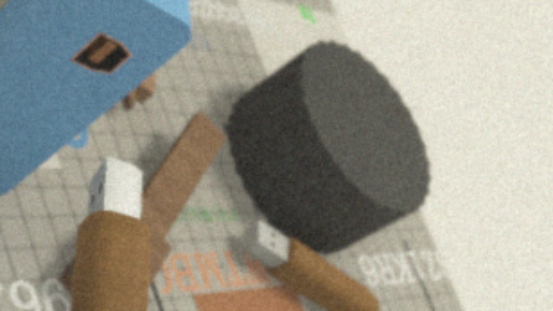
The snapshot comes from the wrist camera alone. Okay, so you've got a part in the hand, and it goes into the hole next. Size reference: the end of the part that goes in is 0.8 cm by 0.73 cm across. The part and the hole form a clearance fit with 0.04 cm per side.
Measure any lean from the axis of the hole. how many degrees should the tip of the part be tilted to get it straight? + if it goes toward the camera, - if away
+3°
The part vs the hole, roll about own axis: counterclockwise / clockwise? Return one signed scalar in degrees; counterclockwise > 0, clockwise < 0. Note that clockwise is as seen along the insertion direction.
15
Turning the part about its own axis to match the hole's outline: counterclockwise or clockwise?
Clockwise
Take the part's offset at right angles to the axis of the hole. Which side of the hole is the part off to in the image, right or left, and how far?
Right, 2 mm
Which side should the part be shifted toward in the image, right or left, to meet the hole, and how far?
Left, 2 mm
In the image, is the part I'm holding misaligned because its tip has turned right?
Yes
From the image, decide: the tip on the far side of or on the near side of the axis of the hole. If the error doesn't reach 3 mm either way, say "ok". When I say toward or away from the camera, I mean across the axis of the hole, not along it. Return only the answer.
ok
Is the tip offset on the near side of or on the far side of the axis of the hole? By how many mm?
1 mm to the near side
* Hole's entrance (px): (103, 55)
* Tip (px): (117, 173)
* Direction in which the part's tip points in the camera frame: [0.06, -0.85, 0.52]
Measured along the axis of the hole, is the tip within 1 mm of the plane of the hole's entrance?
No
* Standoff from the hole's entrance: 29 mm
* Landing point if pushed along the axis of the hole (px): (113, 50)
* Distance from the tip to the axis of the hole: 2 mm
